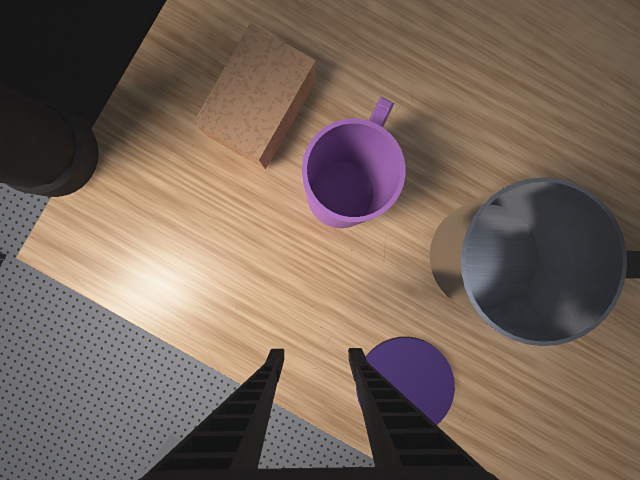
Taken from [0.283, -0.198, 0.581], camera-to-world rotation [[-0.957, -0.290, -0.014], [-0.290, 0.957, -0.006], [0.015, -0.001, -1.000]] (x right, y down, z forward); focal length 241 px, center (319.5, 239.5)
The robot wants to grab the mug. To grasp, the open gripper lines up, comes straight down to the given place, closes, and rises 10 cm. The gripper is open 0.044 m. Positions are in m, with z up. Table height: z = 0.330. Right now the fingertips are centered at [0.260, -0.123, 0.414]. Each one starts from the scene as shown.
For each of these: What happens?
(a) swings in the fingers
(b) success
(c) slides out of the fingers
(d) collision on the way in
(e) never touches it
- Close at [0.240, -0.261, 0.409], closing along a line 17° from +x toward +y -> b
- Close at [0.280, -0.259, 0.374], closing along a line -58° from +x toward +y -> d
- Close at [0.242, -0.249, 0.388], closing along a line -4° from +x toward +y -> b
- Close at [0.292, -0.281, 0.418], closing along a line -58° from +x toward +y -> e
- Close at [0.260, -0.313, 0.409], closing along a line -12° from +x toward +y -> e
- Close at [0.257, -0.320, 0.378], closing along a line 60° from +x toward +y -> d
